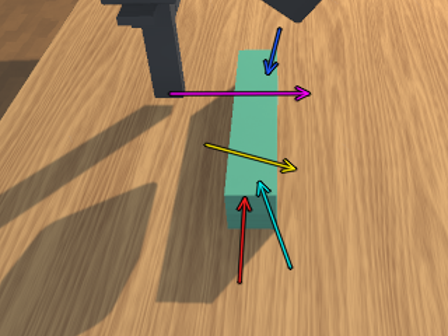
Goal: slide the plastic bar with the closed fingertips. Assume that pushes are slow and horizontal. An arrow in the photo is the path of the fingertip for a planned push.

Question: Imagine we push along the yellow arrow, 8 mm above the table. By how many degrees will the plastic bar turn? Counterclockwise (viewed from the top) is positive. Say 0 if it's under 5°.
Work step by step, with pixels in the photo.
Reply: The push goes from (205, 144) to (294, 168).
In the photo, it goes mostly right.
The center of mass is at (255, 128). Projected to the push's height, it's at (255, 135).
The push's line passes below the center of mass.
Pushing right, below the center of mass, turns it counterclockwise.
Answer: 34
